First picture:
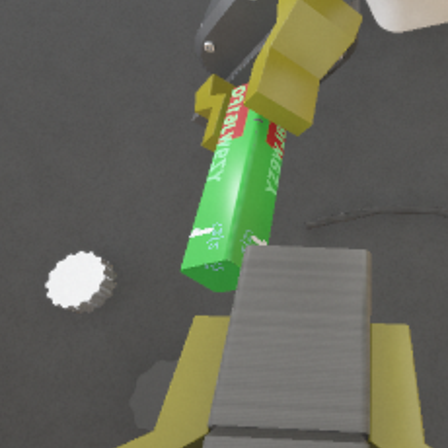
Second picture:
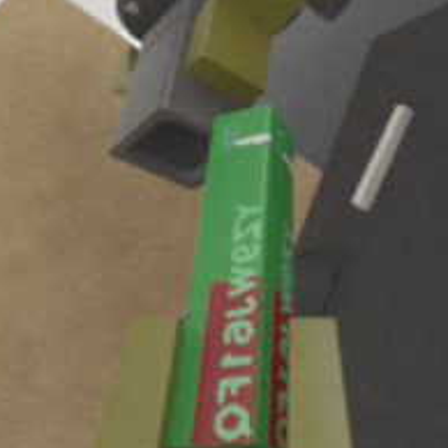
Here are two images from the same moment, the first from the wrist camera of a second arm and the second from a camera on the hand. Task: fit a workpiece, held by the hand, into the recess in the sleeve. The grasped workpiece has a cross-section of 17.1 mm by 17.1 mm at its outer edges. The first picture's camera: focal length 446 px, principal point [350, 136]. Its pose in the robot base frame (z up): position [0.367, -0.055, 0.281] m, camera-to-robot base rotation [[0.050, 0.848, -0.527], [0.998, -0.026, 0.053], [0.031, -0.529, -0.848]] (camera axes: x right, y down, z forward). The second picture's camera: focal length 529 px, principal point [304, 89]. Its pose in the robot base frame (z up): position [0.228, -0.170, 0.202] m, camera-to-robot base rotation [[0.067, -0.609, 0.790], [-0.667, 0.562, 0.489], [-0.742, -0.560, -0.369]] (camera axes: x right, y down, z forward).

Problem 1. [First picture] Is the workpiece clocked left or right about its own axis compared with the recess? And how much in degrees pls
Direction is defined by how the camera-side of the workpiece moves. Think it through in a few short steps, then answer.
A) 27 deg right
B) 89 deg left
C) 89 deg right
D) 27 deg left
Across its tip, its midline runs from [197, 282] to [247, 272]
Matched to the recess, that would run from [191, 276] to [252, 278]
So it's rolled about 27° left
Answer: D
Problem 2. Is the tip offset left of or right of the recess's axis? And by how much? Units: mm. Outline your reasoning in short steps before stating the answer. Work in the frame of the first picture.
Tip at [221, 277], recess at [310, 274]
Gap along the axis ≈ 1.8 mm
Pushed straight in, it lands at [220, 283]
Its miss has a component of 87.6 px left
Scale that way ≈ 3.75 px/mm
Offset = 87.6 / 3.75 = 23.4 mm
Answer: Left, 23.4 mm
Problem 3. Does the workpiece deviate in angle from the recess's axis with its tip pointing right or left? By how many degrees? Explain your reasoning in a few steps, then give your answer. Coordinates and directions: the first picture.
Tip at [221, 277]
50 mm back along its center line: [252, 141]
If it were straight, that would be at [254, 142]
The difference has a component of 1.7 px left
At about 2.88 px/mm, that's 1.7 / 2.88 = 0.6 mm
Its tail end leans asin(0.6 / 50) = 1° that way, so its tip points right
Answer: Right, 1 deg
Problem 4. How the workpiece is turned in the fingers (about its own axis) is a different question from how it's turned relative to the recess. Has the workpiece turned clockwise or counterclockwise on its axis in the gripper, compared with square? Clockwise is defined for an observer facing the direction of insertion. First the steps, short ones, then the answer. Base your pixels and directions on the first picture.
Across its tip, its midline runs from [197, 282] to [247, 272]
Square in the fingers, that would run from [206, 286] to [237, 267]
So it's rolled about 22° counterclockwise
Answer: Counterclockwise
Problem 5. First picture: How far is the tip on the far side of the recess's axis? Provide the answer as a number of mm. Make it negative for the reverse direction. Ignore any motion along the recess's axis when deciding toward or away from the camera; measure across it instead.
13.0
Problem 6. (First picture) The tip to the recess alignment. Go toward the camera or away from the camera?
Toward
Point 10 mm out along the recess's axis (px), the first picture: [314, 240]
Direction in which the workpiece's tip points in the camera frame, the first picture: [-0.03, 0.75, -0.66]
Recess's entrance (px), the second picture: [178, 152]
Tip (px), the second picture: [255, 129]
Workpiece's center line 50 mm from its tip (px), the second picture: [240, 321]
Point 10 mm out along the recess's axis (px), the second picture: [173, 182]
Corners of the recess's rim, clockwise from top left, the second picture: [129, 153], [166, 121], [228, 151], [189, 179]
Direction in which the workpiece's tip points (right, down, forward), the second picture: [0.00, -0.74, 0.68]
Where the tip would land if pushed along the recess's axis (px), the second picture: [255, 124]
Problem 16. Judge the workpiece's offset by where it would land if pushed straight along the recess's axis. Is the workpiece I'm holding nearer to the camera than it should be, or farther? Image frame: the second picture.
It's nearer than it should be.
